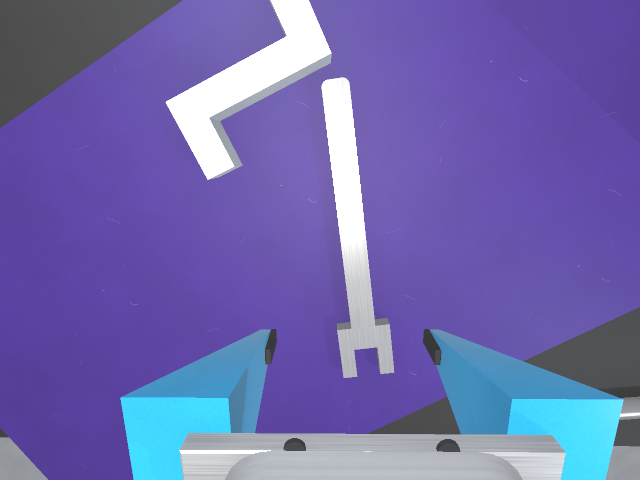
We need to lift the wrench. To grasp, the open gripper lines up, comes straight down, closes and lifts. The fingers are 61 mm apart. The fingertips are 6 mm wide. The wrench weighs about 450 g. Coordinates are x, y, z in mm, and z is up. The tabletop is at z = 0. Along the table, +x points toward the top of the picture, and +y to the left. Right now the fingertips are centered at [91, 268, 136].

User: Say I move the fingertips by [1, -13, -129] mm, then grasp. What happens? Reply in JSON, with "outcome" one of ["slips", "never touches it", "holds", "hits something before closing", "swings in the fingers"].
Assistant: {"outcome": "holds"}
